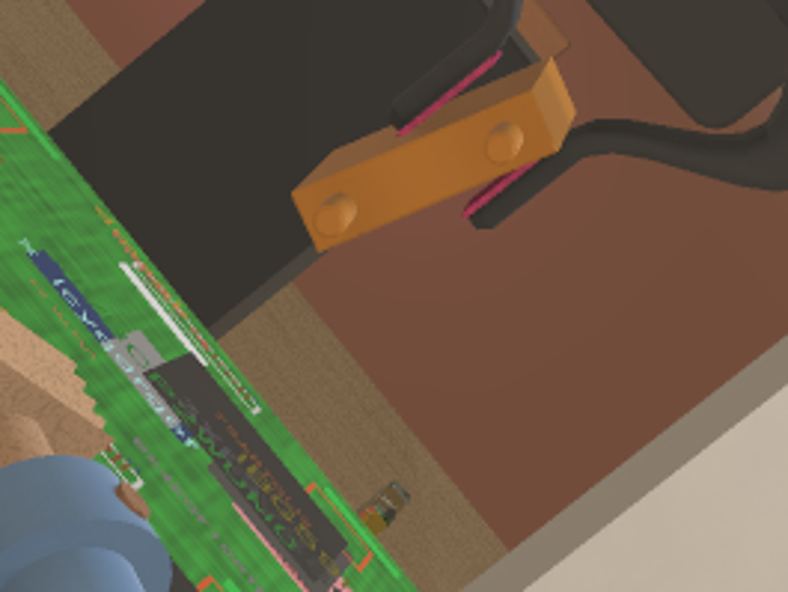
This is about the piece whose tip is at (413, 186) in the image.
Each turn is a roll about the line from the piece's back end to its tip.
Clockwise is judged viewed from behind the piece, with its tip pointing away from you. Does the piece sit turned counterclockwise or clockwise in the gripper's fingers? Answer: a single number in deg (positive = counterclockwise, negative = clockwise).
+15

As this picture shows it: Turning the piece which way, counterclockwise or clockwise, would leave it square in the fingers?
Counterclockwise

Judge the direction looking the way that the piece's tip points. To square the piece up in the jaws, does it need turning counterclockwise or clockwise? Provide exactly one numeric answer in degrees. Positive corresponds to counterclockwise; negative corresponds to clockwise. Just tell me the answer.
-15

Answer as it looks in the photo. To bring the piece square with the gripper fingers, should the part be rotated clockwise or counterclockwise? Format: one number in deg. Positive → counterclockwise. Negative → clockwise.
+15
